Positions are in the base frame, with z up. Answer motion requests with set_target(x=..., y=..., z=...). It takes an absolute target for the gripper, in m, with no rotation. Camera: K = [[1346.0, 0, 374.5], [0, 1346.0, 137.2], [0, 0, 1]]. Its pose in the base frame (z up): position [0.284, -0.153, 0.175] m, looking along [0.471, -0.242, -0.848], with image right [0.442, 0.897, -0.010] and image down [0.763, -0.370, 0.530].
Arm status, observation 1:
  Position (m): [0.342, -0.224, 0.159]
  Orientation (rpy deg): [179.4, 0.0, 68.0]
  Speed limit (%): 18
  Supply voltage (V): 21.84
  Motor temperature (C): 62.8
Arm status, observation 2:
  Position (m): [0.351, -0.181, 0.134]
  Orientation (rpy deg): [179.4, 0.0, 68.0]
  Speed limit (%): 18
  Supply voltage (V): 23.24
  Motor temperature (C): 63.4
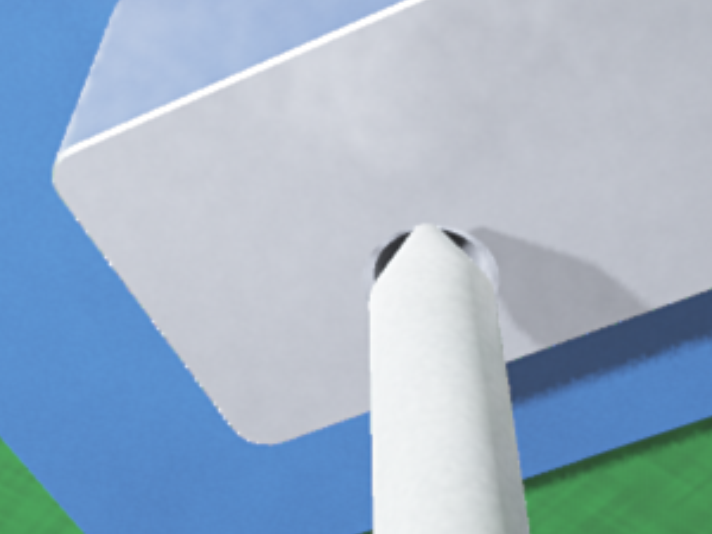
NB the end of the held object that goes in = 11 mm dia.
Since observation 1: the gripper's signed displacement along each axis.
[0.009, 0.043, -0.025]
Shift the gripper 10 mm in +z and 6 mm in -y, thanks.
set_target(x=0.351, y=-0.187, z=0.144)
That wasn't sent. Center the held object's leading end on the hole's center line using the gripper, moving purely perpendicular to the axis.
set_target(x=0.361, y=-0.185, z=0.134)
